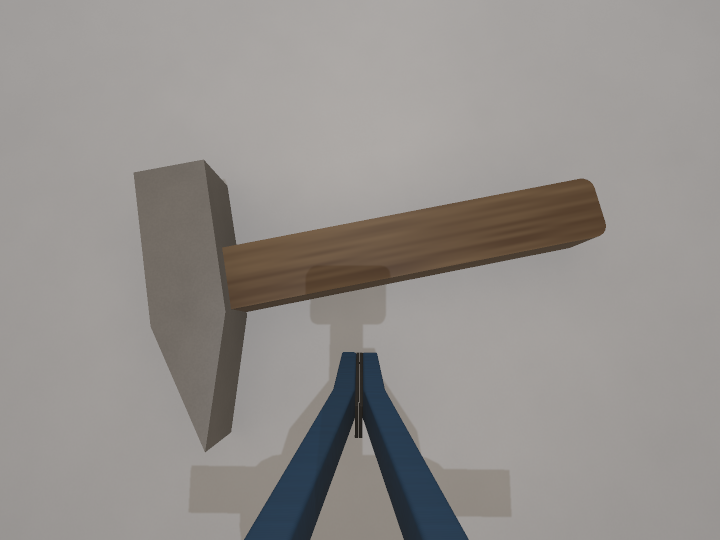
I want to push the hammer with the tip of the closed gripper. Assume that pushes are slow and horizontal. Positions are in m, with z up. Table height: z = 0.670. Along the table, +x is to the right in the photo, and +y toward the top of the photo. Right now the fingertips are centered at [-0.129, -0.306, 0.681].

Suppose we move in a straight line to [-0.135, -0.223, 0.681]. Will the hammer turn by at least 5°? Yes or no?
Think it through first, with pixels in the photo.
The push goes from [359, 366] to [344, 179].
In the photo, it goes mostly up.
The center of mass is at [216, 275].
The push's line passes right of the center of mass.
Pushing up, right of the center of mass, turns it counterclockwise.
Answer: Yes
